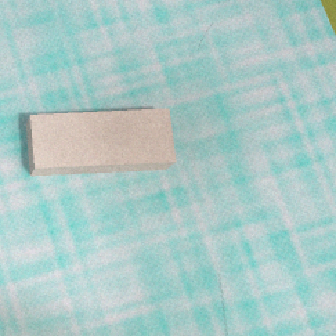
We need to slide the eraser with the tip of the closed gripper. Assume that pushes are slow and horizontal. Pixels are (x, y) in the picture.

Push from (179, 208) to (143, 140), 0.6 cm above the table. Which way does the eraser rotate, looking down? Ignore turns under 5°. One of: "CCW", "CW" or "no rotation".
CCW
